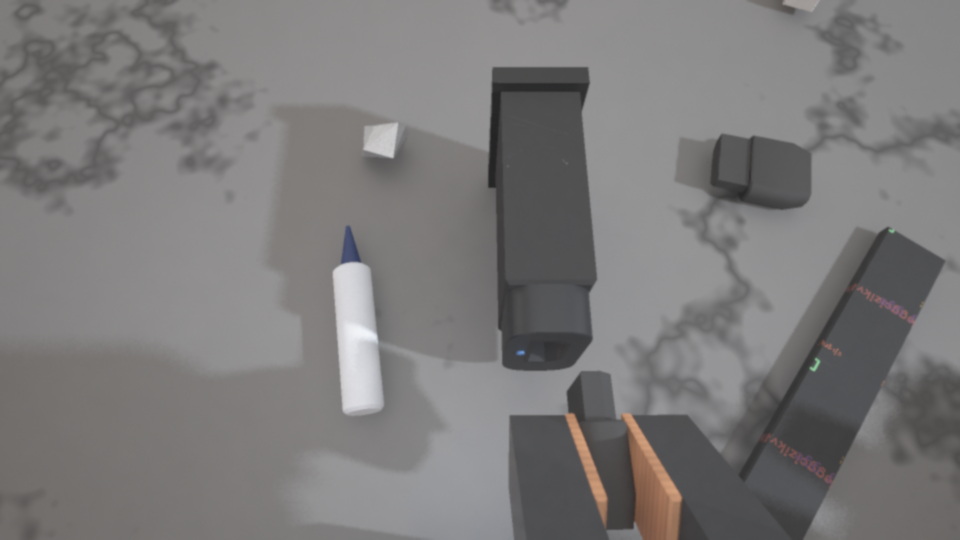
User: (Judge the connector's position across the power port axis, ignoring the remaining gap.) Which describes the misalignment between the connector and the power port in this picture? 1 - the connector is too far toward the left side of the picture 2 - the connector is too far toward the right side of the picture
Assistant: 2
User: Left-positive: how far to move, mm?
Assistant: 9.5 mm
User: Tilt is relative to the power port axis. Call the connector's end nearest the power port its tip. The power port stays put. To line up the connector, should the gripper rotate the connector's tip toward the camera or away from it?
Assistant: Rotate the tip 2° toward the camera.
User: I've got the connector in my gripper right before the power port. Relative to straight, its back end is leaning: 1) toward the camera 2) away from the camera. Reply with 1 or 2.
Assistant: 1
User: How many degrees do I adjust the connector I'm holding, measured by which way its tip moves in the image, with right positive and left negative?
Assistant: 2°
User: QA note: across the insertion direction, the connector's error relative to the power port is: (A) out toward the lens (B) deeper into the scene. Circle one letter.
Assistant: A
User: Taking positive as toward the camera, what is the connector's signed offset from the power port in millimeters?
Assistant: +6.4 mm
